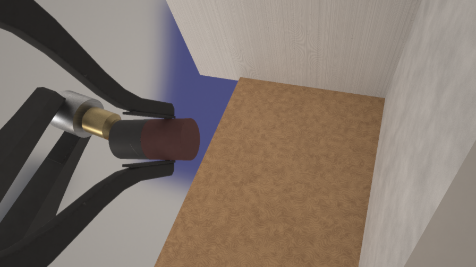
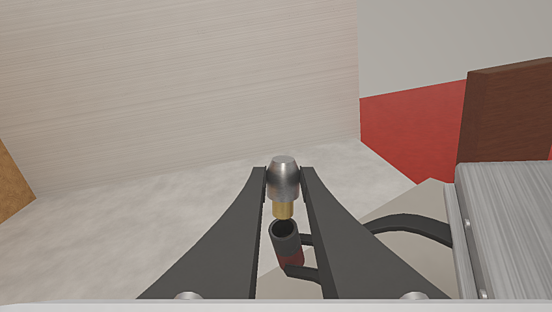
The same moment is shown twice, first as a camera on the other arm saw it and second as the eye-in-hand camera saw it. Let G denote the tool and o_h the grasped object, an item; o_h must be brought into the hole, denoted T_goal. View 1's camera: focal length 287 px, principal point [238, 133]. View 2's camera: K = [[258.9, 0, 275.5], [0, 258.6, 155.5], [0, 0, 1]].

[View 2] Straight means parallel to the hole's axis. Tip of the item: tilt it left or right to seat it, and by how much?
Right by 13°
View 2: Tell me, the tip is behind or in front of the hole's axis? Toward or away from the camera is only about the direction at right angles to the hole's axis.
Behind
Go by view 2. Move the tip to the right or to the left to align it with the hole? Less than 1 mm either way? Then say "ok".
Left
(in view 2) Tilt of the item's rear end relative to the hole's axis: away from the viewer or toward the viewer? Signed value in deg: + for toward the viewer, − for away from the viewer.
-14
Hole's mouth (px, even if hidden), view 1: [122, 139]
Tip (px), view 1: [115, 128]
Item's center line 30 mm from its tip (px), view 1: [61, 107]
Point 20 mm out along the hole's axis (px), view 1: [85, 139]
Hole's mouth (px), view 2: [282, 228]
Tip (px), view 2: [282, 216]
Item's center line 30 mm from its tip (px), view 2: [283, 167]
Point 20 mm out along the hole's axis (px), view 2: [275, 203]
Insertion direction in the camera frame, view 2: [0.19, 0.80, 0.57]
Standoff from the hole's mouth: 4 mm
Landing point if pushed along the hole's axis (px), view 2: [284, 221]
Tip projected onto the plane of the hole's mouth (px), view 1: [124, 128]
